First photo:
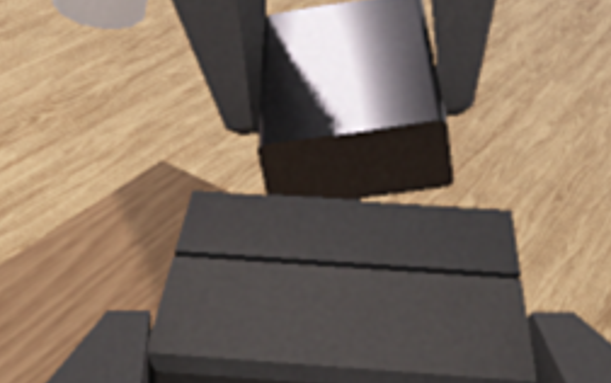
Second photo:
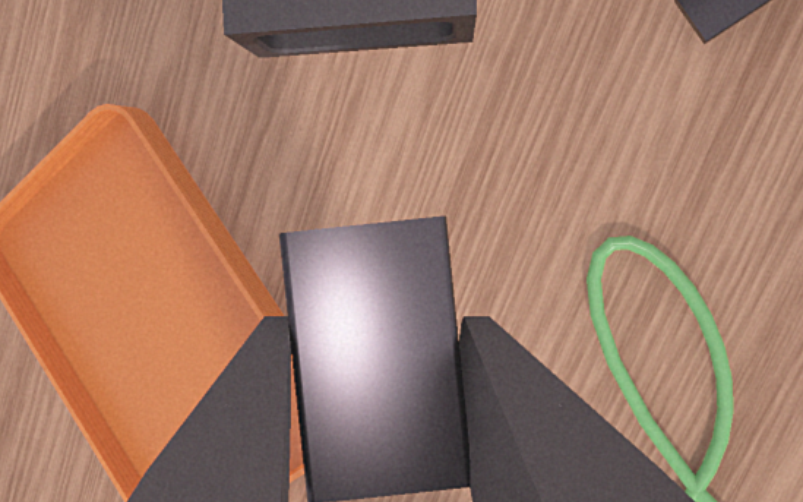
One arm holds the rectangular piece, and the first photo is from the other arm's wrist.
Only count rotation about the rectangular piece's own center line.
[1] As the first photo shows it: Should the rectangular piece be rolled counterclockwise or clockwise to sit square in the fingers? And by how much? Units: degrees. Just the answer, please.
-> 0°
